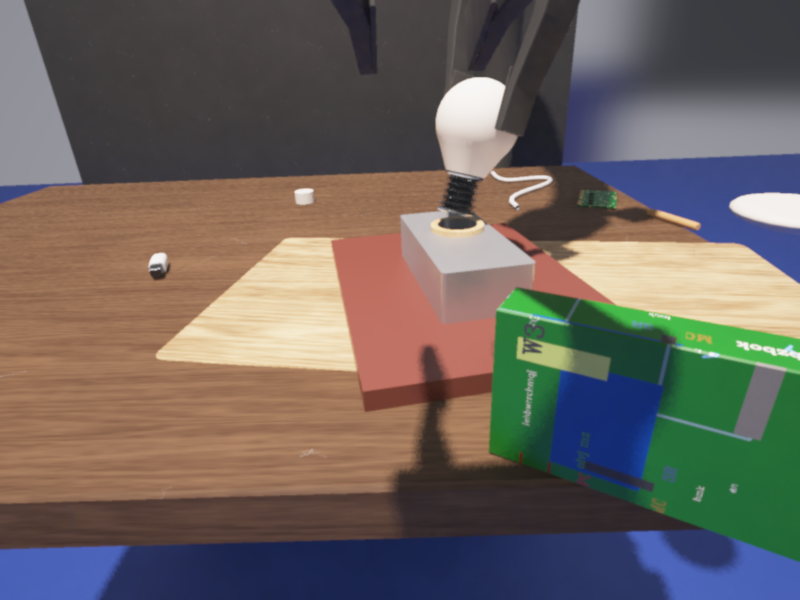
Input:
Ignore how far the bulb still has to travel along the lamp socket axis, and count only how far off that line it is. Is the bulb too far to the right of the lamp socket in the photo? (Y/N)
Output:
N
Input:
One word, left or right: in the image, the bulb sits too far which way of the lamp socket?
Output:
left
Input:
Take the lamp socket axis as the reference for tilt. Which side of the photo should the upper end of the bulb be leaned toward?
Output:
The left.
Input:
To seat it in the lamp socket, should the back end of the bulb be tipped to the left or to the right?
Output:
left
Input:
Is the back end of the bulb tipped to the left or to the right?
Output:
right
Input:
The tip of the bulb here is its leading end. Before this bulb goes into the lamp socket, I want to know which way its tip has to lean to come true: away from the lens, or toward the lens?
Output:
Away from the lens
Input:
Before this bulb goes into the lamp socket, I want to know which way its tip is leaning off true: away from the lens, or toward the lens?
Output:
Toward the lens
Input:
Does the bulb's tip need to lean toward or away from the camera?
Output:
It needs to lean away from the camera.
